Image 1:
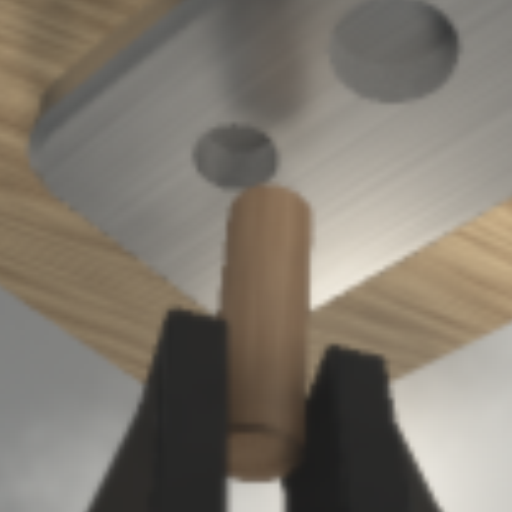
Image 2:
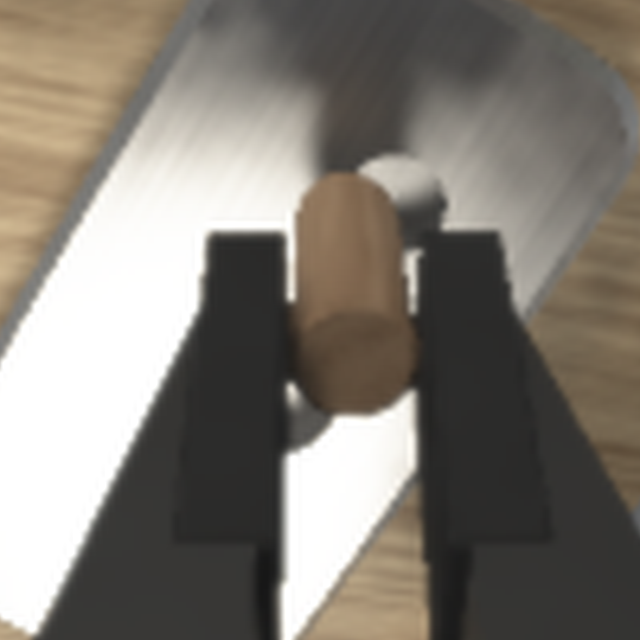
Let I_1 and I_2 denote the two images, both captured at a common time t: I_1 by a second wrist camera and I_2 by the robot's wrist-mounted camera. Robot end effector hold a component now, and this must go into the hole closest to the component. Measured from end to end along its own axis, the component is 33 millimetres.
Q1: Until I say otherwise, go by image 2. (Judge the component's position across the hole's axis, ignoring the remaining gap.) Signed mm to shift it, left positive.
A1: -4.5 mm
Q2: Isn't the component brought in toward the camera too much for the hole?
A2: Yes
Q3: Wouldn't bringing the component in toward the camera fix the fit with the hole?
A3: No
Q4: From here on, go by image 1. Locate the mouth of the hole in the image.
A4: (235, 158)
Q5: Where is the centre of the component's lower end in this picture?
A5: (270, 212)
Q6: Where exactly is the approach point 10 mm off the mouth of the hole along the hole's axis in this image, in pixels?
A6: (229, 217)
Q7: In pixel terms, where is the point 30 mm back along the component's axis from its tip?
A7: (254, 432)
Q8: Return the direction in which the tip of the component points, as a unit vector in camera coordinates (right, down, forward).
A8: [0.07, -0.76, 0.65]
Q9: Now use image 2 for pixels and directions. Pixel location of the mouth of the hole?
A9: (394, 206)
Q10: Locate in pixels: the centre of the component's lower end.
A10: (346, 219)
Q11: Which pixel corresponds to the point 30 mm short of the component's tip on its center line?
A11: (353, 346)
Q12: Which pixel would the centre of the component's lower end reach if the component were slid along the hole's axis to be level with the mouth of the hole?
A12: (345, 198)
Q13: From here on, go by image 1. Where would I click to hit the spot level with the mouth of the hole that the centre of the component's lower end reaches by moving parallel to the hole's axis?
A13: (273, 173)
